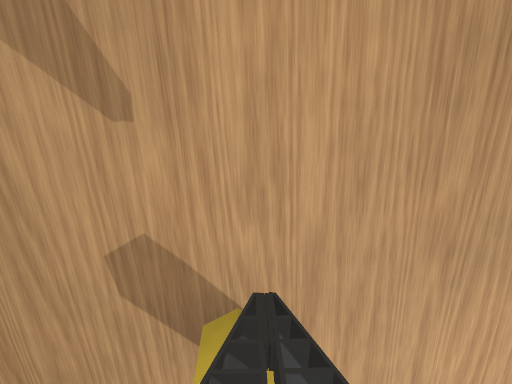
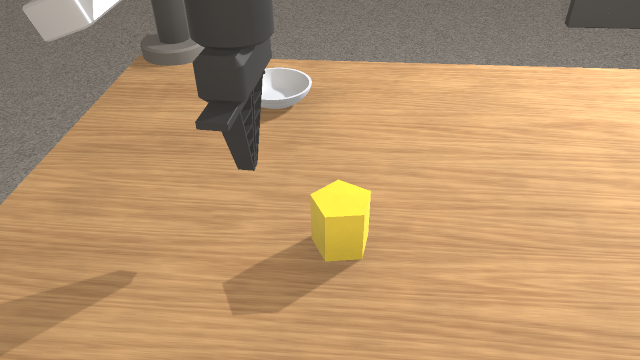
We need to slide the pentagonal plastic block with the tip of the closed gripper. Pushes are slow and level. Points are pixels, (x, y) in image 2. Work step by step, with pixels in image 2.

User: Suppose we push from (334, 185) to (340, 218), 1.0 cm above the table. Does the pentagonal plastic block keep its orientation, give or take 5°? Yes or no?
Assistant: Center of mass: (341, 221)
Looking along the push, its line passes 0.1 cm left of the center of mass.
That leaves almost no lever to turn it.
Answer: Yes
